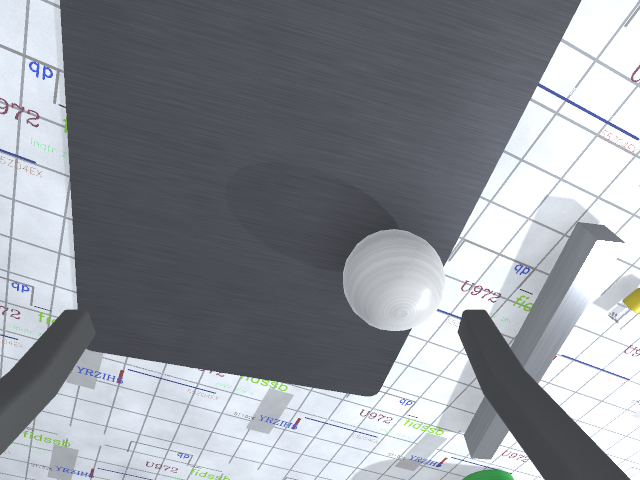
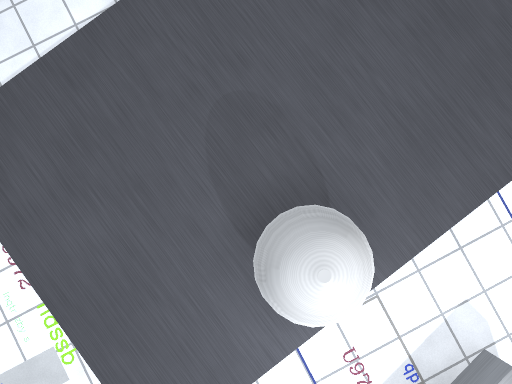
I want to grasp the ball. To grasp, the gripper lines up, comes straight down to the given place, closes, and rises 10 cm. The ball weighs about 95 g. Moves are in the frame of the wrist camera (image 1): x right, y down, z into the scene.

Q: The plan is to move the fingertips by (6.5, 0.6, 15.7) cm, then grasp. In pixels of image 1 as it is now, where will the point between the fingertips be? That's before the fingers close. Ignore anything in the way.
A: (402, 283)

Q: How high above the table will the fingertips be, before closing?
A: 4.2 cm

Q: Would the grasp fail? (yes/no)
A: no

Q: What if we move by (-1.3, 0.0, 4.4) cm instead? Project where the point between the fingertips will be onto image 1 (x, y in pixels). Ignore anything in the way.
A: (255, 299)

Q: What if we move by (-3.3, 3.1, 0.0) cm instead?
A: (155, 438)
